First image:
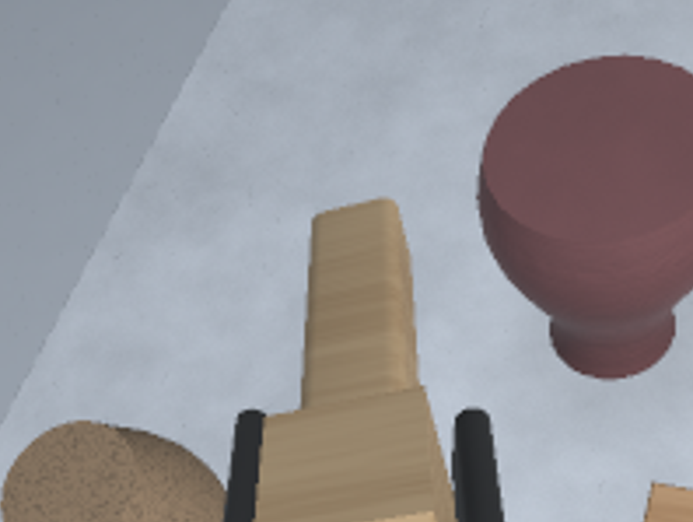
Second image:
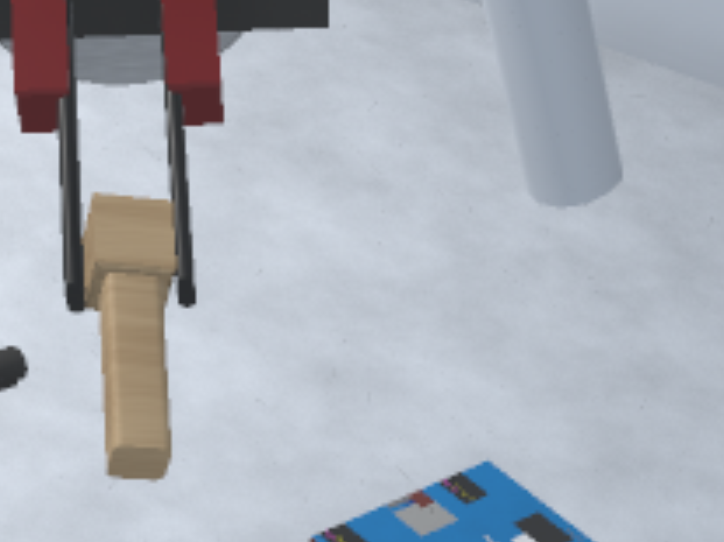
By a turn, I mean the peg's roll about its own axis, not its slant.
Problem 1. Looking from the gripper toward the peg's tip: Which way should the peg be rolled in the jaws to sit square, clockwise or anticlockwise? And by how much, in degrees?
14 deg clockwise
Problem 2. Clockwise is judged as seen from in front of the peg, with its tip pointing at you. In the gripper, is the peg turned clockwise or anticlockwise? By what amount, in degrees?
14 deg clockwise
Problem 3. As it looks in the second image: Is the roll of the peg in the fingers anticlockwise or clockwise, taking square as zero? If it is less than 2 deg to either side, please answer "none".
clockwise
